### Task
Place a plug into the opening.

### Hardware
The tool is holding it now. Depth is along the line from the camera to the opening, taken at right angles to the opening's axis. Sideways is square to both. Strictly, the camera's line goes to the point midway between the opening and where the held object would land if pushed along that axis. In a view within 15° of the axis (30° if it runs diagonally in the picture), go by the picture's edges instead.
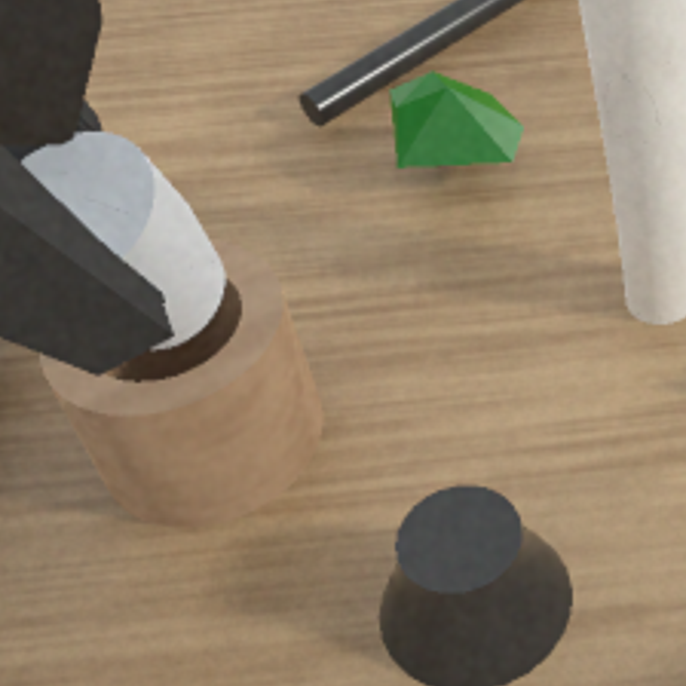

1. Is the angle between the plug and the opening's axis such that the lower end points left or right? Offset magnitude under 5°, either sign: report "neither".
right

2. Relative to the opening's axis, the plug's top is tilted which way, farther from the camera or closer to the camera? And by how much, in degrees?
closer, 12°
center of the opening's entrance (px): [163, 322]
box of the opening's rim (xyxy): [83, 266, 242, 382]
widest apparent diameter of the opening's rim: 165 px
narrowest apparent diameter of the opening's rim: 106 px
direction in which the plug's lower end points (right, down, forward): [0.18, 0.43, 0.88]
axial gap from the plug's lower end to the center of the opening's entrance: 5.9 mm
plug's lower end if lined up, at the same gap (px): [152, 296]
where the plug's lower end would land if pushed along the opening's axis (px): [177, 317]
